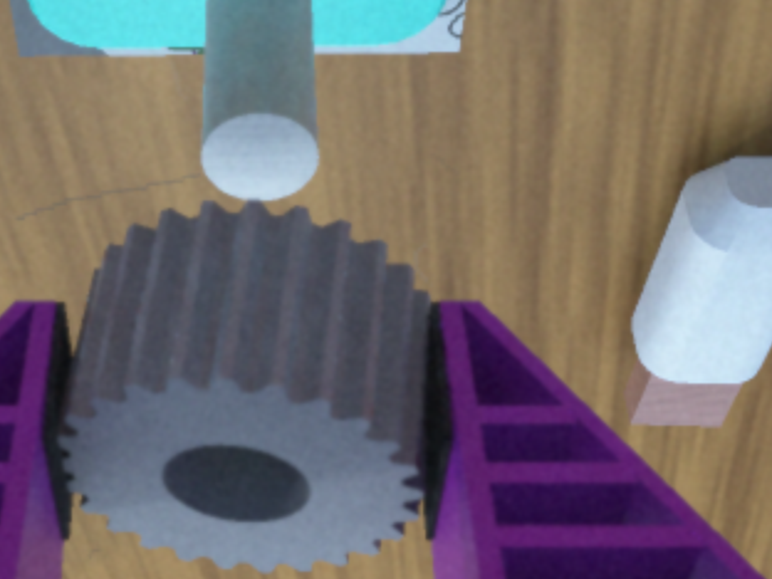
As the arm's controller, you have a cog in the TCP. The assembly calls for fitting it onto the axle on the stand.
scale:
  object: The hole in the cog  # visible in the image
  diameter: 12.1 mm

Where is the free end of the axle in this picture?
(260, 158)
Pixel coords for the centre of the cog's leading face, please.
(261, 316)
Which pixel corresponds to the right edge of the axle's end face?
(318, 157)
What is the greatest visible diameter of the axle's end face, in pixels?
117 px
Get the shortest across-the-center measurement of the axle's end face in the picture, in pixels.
87 px
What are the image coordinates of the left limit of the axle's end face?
(201, 159)
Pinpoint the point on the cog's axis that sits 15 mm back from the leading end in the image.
(239, 462)
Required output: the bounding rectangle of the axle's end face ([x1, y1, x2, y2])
[201, 113, 318, 200]
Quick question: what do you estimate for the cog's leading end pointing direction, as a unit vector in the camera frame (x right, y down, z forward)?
[0.13, -0.83, 0.54]
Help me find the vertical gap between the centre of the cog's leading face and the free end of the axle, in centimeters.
2.0 cm
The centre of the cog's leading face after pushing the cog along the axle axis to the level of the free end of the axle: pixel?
(260, 161)
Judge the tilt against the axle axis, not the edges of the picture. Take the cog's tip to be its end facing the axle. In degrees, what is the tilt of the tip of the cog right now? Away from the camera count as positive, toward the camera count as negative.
-4°
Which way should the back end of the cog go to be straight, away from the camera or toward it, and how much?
Toward the camera, 4 degrees.
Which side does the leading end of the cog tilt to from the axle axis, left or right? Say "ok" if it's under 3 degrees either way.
Right
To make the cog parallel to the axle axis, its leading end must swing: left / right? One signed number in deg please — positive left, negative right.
7
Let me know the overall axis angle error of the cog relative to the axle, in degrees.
8 degrees
